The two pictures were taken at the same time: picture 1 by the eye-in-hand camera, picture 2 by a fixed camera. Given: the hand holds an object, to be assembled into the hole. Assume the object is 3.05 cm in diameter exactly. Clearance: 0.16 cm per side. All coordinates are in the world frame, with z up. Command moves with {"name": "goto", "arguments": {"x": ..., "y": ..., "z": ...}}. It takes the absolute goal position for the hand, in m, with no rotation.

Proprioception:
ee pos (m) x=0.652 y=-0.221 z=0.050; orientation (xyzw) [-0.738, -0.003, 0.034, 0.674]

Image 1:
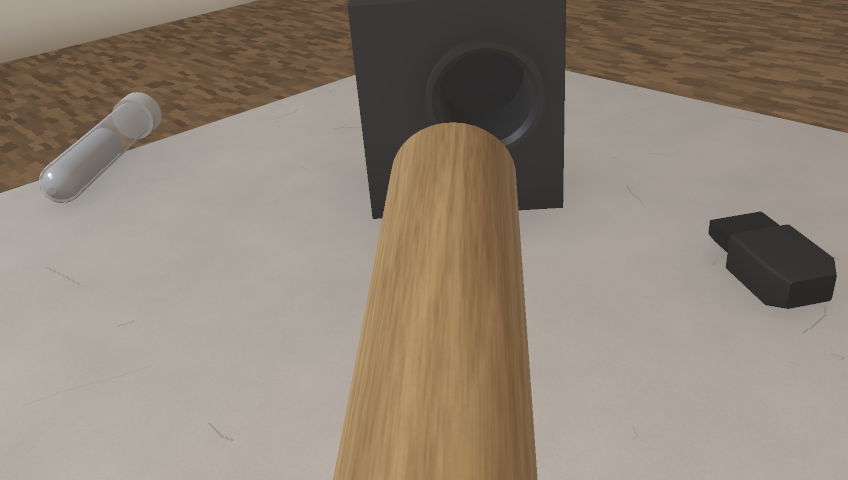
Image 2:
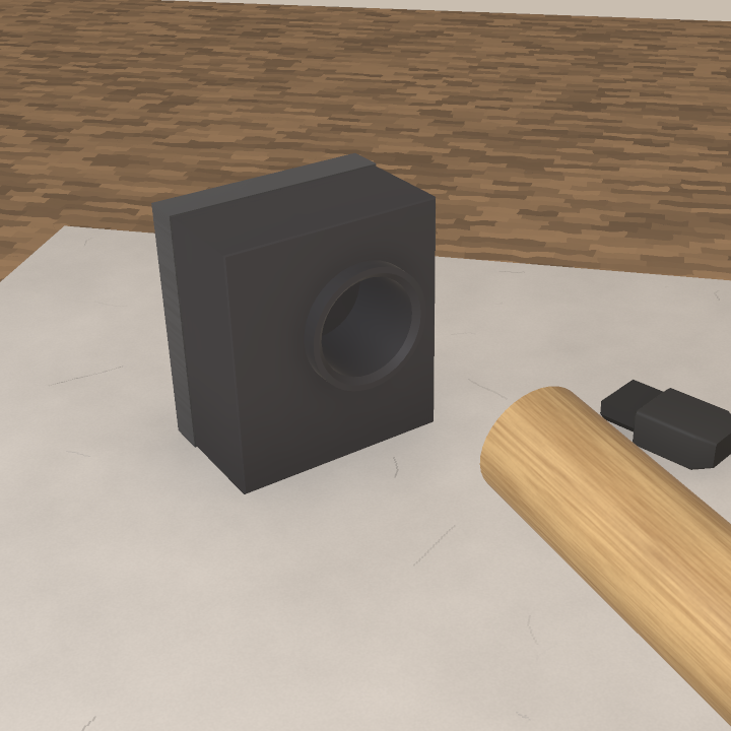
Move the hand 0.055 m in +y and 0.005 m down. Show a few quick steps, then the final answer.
Now at x=0.652 y=-0.221 z=0.050
Move by x=0.000 y=0.055 z=-0.005
x: 0.652 + 0.000 = 0.652
y: -0.221 + 0.055 = -0.166
z: 0.050 - 0.005 = 0.045
=> {"name": "goto", "arguments": {"x": 0.652, "y": -0.166, "z": 0.045}}
